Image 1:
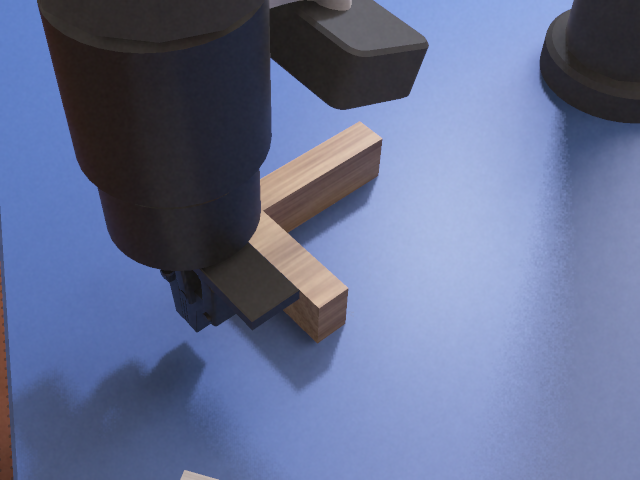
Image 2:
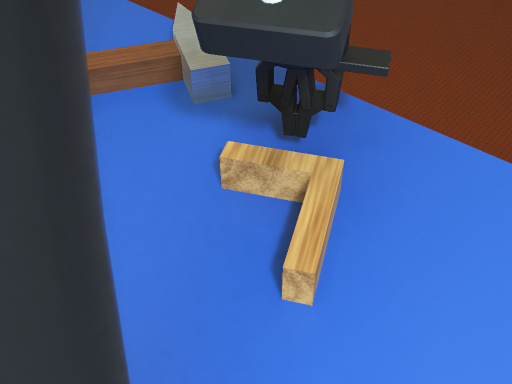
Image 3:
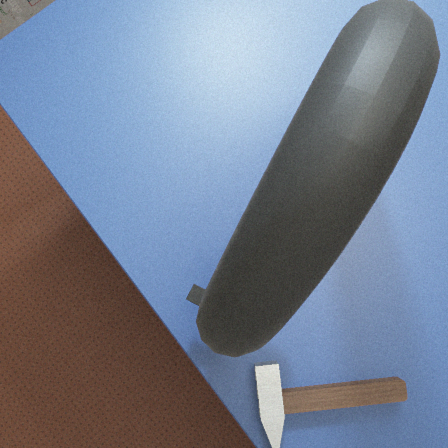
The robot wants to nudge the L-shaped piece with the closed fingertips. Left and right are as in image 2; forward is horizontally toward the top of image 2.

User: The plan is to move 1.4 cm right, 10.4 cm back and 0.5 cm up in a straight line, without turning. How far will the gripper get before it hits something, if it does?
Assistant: About 3.4 cm
